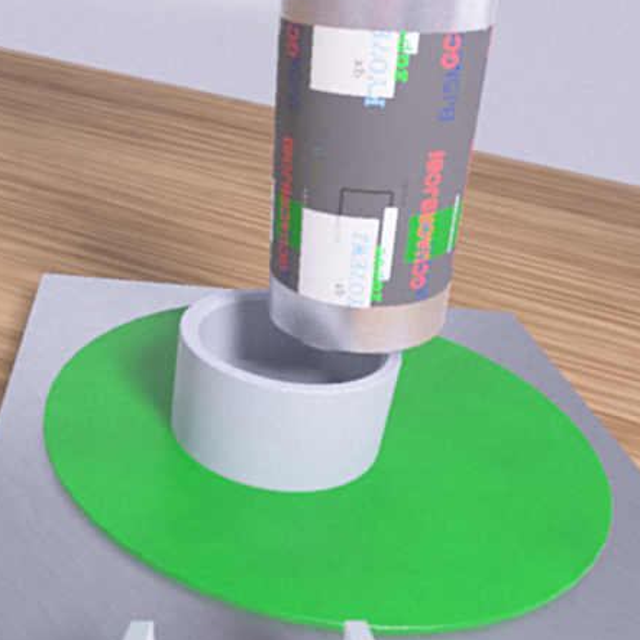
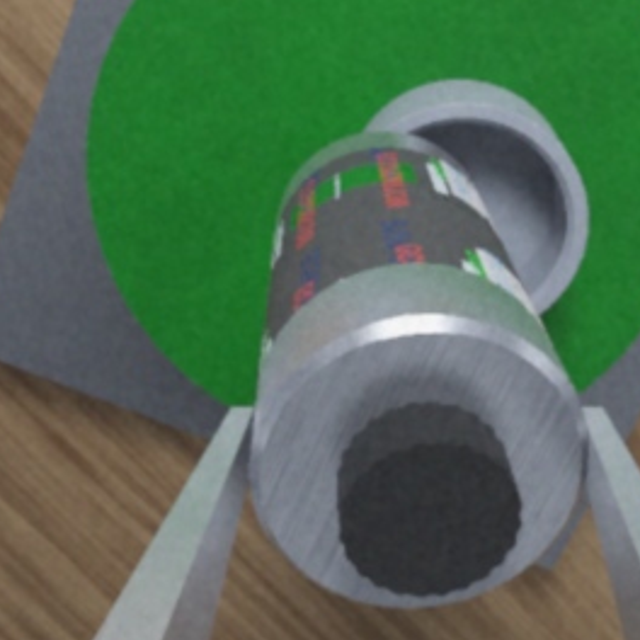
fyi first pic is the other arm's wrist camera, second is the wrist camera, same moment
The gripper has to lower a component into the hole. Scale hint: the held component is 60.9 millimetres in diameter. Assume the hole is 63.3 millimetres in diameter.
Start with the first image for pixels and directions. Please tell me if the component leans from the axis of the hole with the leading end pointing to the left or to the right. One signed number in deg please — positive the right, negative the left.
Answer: 6

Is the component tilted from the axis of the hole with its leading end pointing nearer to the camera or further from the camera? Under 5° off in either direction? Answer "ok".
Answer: ok

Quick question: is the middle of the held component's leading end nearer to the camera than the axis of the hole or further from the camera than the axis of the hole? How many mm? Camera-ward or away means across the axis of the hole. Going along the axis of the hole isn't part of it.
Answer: Further, 14.4 mm

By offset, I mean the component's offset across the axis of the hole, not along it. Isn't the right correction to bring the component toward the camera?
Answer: Yes
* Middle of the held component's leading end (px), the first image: (354, 315)
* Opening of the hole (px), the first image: (291, 334)
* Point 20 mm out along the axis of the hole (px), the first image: (300, 279)
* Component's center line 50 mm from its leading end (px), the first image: (368, 173)
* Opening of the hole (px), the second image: (463, 226)
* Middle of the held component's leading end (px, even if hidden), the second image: (380, 228)
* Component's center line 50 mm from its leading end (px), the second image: (393, 303)
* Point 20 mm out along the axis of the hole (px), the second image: (466, 250)
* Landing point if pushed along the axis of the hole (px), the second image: (381, 223)
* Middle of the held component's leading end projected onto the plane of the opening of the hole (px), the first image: (352, 327)

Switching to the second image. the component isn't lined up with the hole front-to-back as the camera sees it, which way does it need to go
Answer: back, away from the camera
